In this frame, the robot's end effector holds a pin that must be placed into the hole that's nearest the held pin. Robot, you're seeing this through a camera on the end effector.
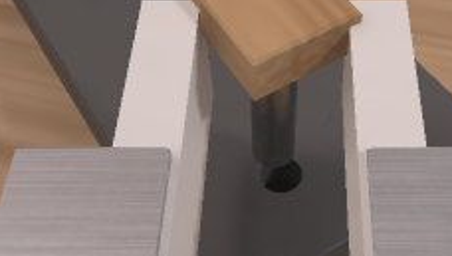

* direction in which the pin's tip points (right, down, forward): [-0.03, 0.63, 0.77]
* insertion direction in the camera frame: [0.00, 0.66, 0.75]
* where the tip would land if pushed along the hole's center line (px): (274, 169)
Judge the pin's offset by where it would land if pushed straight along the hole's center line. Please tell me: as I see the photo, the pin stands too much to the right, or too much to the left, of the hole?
Too much to the left
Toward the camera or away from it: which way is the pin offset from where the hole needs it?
Away
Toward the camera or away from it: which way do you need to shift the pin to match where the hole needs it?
Toward
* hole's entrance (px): (281, 174)
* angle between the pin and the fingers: 89°
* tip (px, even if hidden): (273, 151)
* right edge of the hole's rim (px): (302, 173)
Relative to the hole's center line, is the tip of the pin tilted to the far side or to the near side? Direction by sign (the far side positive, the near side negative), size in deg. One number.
+2
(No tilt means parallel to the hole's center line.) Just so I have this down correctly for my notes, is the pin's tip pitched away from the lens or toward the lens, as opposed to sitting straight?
Away
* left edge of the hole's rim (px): (259, 175)
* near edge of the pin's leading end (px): (274, 167)
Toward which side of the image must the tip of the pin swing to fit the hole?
Right
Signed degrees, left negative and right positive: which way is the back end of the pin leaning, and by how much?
+2°
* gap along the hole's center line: 5.8 mm
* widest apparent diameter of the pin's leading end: 38 px
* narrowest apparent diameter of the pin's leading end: 31 px
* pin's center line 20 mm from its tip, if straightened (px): (270, 77)
